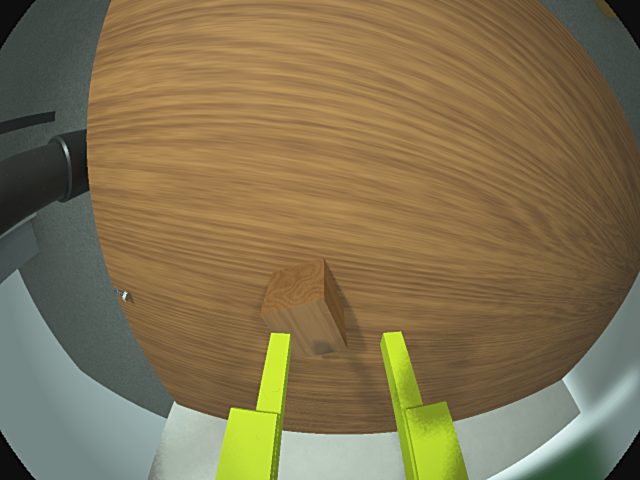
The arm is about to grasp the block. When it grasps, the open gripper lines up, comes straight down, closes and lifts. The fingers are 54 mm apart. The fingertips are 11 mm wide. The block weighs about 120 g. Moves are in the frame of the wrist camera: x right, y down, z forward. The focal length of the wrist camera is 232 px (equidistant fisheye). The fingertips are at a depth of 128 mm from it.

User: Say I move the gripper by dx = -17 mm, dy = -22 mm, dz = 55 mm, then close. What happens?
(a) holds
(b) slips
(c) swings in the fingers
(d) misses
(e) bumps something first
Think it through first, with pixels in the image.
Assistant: Open fingertips: (278, 285) and (345, 286)
Their height above the table: 36 mm
Way in: clear.
The fingers overlap it by 22 mm from their tips.
They meet a corner or a slope.
That's too steep for friction to hold.
Answer: b
